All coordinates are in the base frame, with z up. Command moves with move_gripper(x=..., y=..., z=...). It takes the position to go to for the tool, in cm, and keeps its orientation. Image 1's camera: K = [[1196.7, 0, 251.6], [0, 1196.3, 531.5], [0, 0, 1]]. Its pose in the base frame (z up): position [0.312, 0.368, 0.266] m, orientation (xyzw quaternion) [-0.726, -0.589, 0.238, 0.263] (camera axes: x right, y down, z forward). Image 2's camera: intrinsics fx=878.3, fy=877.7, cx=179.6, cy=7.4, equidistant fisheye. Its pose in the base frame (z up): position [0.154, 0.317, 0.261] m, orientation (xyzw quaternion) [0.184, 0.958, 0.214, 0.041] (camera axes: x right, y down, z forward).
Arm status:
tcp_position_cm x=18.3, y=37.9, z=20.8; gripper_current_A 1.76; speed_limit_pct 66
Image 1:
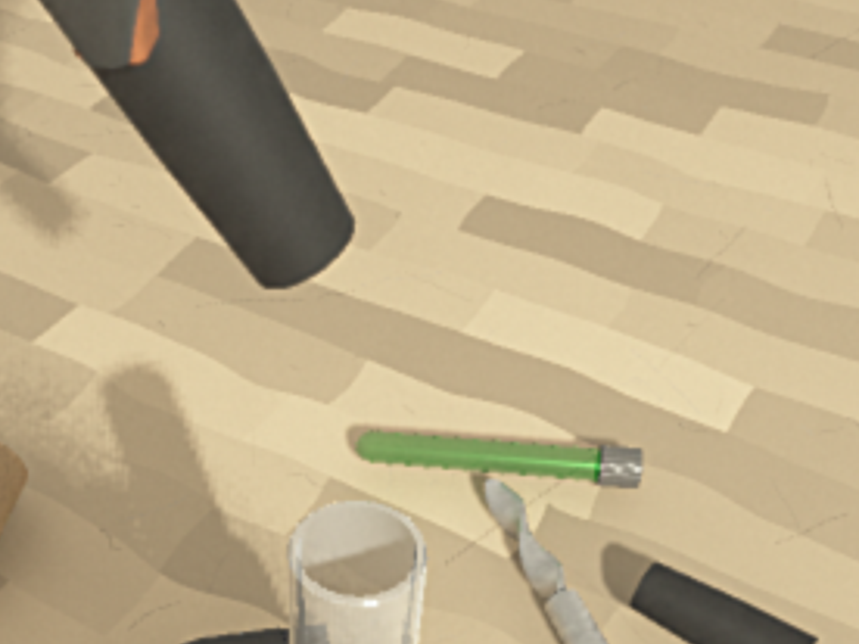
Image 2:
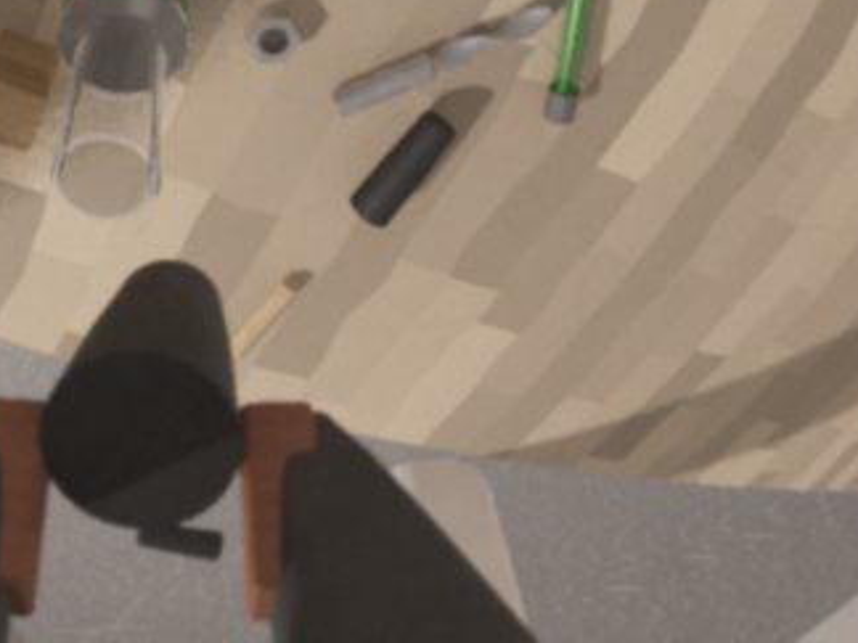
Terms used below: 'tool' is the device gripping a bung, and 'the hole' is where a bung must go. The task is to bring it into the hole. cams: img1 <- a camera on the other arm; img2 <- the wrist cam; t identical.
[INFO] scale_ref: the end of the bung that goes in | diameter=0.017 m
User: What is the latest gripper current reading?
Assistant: 1.76 A
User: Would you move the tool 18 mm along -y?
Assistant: move_gripper(x=18.3, y=36.1, z=20.8)
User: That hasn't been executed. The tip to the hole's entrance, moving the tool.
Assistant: move_gripper(x=19.8, y=38.3, z=16.5)
